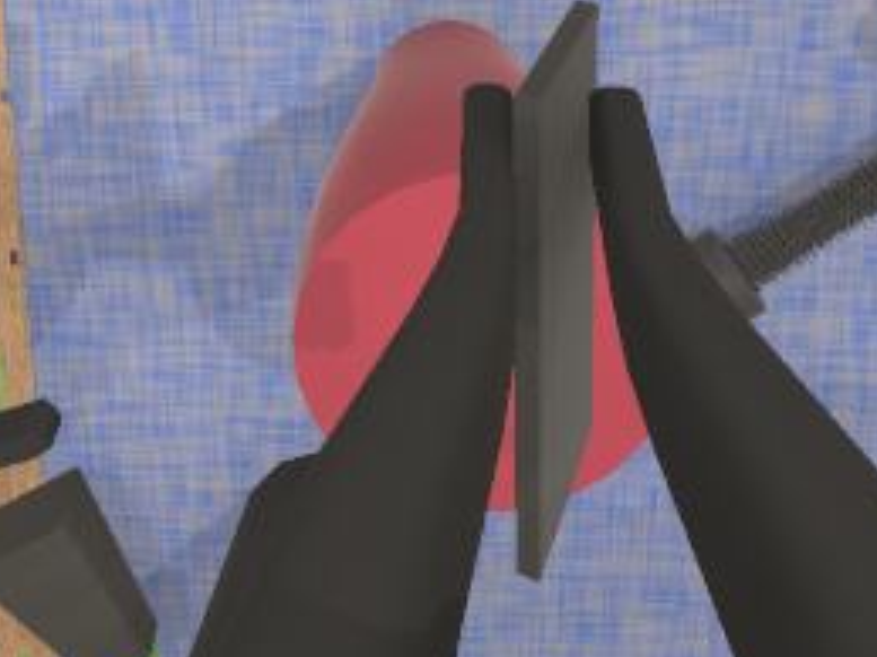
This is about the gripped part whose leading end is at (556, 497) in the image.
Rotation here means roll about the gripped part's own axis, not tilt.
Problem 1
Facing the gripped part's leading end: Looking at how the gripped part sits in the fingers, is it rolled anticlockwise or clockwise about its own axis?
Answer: anticlockwise
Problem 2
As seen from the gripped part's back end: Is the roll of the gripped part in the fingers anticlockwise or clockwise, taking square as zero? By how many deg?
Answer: clockwise, 20°
